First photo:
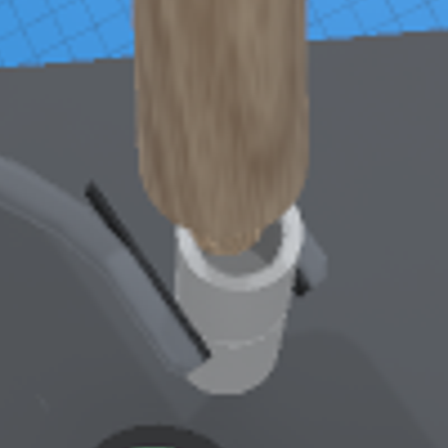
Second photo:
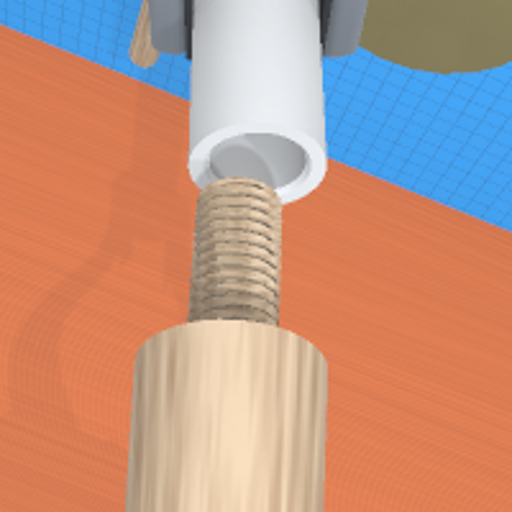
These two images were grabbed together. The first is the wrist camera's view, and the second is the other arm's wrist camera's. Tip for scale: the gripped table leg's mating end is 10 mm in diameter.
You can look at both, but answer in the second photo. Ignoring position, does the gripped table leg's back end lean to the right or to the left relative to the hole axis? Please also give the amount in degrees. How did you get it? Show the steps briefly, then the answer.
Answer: Tip at (239, 201)
30 mm back along its center line: (227, 440)
If it were straight, that would be at (239, 443)
The difference has a component of 11.5 px to the left
At about 9.99 px/mm, that's 11.5 / 9.99 = 1.2 mm
Its back end leans asin(1.2 / 30) = 2° that way, so its tip points to the right
So: Left, 2°

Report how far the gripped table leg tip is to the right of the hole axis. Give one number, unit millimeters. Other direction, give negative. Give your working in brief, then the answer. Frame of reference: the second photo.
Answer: Tip at (239, 201), hole at (257, 167)
Gap along the axis ≈ 5.6 mm
Pushed straight in, it lands at (239, 163)
Its miss has a component of 18.3 px to the left
Scale that way ≈ 8.52 px/mm
Offset = 18.3 / 8.52 = 2.1 mm
So: -2.1

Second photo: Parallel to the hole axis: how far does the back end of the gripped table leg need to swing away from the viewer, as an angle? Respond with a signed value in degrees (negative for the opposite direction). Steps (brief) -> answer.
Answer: If it were straight, the gripped table leg would be seen about 54° from end-on
It's seen about 53° from end-on
Its back end leans 54 - 53 = 1° toward the viewer, so its tip points away from the viewer
So: 1

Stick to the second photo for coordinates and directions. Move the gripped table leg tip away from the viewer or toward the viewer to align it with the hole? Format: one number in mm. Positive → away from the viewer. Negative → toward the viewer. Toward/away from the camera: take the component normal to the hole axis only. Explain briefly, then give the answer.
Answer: The second photo: tip at (239, 201), hole at (257, 167)
The first photo: tip at (225, 221), hole at (240, 231)
Let g be the gap along the axis, d the offset away from the second photo's camera, and s the offset to the right in the second photo
s ≈ -2.2 mm
In the second photo it looks 3.9 mm out along the axis: 0.79 g + 0.61 d + 0.01 s = 3.9
In the first photo it looks 1.0 mm out along the axis: 0.34 g - 0.66 d + 0.66 s = 1.0
Solving: g = 5.6 mm, d = -0.8 mm
So: 0.8
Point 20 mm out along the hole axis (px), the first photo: (247, 174)
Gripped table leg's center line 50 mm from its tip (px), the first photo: (221, 57)
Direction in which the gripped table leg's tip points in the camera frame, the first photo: [-0.02, 0.41, 0.91]
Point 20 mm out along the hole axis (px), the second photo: (259, 313)
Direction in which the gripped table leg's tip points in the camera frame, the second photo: [0.04, -0.83, 0.56]
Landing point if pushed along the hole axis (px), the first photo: (223, 236)
